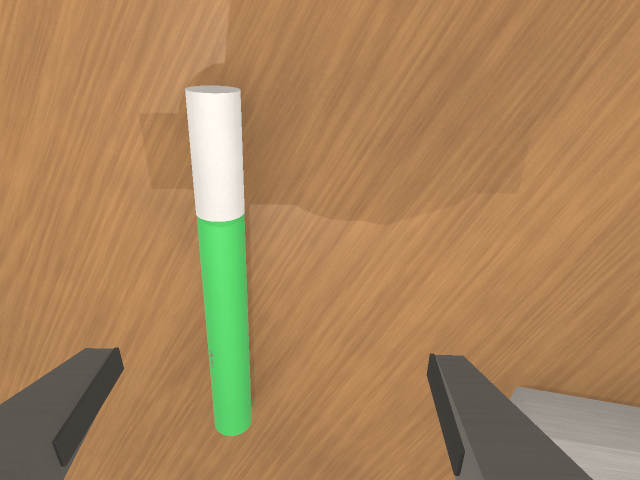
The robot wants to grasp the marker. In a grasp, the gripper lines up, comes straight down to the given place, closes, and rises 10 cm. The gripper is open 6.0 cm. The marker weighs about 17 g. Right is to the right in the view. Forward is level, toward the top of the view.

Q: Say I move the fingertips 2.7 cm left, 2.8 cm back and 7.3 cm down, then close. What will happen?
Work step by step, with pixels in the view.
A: Open fingertips: [146, 282] and [306, 285]
Their height above the table: 0.7 cm
Way in: clear.
The fingers overlap it by 0.9 cm from their tips.
Width at the pads: 1.5 cm
Once gripped, the pads press on it head-on.
Weight: about 17 g
Center of mass: [225, 285], 0.0 cm horizontally from the middle of where it's gripped
The pads can hold that.
Answer: It's held firmly, and lifts cleanly.
